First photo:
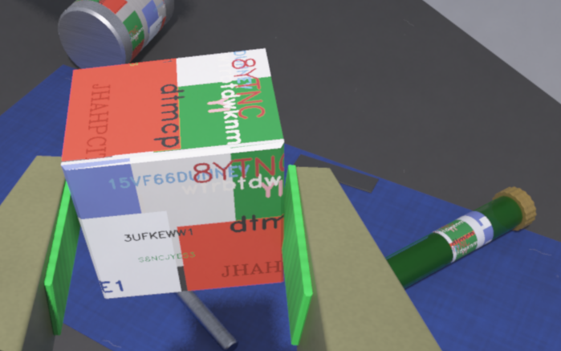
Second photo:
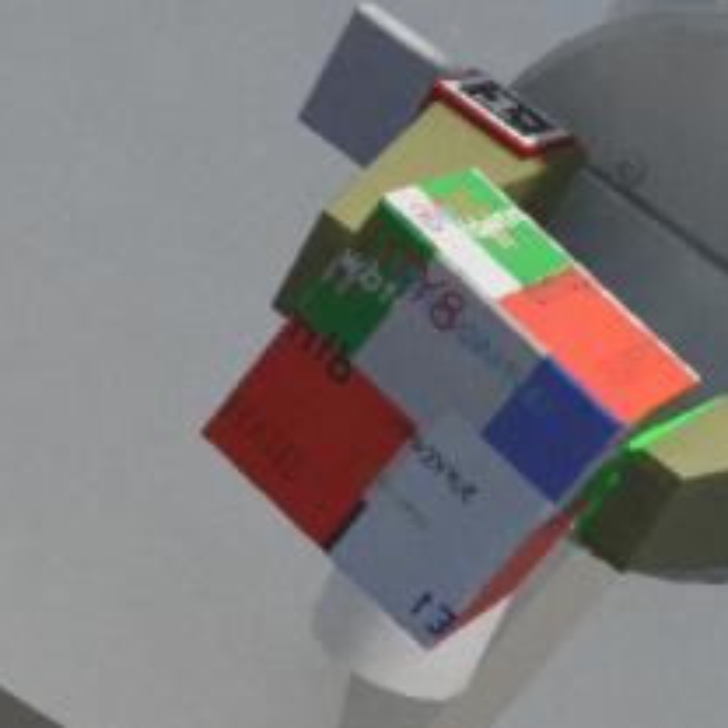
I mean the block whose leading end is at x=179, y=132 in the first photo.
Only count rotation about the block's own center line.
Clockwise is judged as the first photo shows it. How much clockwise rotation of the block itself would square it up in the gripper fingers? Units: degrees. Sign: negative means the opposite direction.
8

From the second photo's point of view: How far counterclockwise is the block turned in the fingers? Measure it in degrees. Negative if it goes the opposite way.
-8

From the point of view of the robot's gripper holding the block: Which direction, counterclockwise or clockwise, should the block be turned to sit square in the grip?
clockwise

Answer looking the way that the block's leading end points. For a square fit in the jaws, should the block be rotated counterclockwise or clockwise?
clockwise
